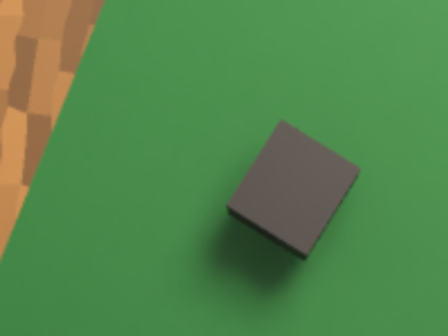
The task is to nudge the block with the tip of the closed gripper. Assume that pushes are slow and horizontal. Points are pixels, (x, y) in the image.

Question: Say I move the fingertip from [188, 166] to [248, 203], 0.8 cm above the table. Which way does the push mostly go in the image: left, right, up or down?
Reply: right

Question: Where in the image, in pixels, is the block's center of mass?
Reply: [293, 191]

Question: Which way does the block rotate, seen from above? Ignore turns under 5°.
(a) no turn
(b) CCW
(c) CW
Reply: b
